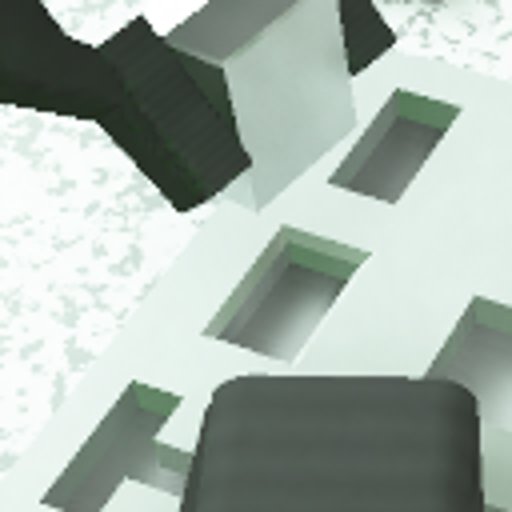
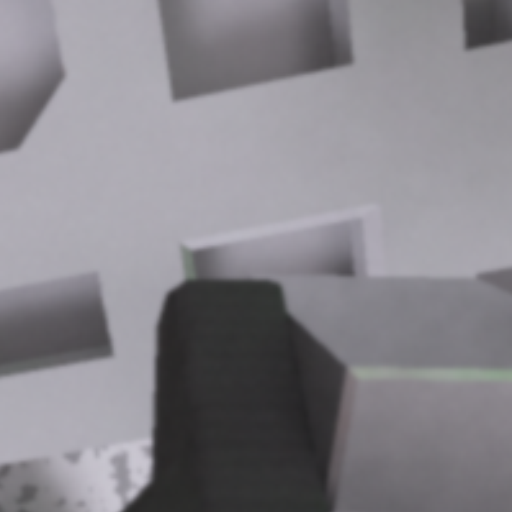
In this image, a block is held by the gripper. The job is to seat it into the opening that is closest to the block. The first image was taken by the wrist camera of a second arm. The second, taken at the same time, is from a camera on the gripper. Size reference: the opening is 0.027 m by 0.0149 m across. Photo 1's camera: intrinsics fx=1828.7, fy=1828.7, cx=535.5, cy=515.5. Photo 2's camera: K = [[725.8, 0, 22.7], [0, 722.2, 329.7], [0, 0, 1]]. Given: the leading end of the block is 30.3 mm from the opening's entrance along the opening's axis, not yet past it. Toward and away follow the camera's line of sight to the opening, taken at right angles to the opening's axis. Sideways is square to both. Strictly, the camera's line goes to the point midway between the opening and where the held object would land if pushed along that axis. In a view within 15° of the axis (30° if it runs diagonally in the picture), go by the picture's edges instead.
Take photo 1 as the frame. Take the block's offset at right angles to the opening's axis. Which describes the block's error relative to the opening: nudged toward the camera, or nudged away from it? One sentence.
It's nudged away from the camera.
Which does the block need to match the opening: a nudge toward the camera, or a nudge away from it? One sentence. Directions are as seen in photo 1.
It needs a nudge toward the camera.
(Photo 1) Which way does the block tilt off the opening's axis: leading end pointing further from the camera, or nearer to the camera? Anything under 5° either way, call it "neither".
neither
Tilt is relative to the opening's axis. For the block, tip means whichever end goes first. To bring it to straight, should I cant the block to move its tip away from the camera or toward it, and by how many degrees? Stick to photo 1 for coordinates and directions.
Tip away from the camera, 3°
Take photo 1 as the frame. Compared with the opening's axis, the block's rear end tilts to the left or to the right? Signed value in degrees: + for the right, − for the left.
-4
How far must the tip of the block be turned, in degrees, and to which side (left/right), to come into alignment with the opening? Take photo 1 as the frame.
4 degrees, left
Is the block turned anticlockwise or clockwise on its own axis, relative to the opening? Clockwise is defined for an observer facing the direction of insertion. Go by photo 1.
Clockwise
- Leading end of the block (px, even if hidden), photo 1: [277, 157]
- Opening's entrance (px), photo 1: [288, 293]
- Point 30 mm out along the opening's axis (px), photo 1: [272, 166]
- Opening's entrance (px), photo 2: [285, 281]
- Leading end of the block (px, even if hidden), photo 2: [349, 330]
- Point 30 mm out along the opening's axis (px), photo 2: [364, 327]
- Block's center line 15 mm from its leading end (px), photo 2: [411, 380]
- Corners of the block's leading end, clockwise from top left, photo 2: [251, 278], [465, 281], [443, 380], [240, 377]
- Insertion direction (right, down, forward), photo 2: [0.03, -0.25, 0.97]
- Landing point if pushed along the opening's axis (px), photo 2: [273, 282]
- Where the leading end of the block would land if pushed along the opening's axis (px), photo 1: [293, 286]
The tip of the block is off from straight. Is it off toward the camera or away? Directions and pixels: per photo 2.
toward
